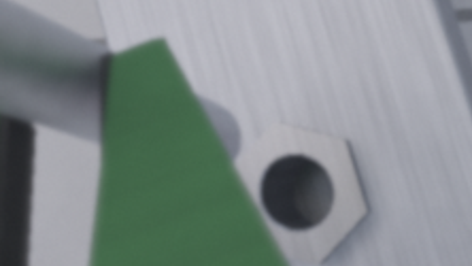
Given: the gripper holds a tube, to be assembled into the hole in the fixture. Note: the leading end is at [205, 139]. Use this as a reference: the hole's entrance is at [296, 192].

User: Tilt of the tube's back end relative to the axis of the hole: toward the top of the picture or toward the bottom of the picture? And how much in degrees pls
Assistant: 4° up

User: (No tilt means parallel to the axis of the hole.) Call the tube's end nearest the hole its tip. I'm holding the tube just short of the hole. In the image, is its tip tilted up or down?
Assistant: Down

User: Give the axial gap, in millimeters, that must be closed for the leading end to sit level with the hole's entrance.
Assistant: Hard to tell from nearly end-on: about 32 to 57 mm. A side view would settle it.

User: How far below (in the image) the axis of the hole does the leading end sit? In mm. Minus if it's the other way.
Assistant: -5.9

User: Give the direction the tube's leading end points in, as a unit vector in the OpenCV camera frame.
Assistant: [0.33, 0.31, 0.89]

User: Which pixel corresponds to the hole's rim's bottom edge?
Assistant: [297, 230]

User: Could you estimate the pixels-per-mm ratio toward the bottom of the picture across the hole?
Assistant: 7.3

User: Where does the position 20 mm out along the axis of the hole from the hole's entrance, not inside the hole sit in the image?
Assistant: [267, 192]

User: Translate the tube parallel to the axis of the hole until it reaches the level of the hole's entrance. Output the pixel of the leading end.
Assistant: [280, 149]

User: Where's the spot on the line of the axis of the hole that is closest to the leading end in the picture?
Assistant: [222, 191]

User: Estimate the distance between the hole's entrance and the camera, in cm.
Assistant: 24.3 cm

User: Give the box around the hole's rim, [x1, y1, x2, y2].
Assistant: [260, 155, 332, 229]

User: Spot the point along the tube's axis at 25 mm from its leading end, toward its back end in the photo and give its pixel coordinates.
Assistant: [142, 113]

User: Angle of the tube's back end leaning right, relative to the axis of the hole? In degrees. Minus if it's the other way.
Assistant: -1
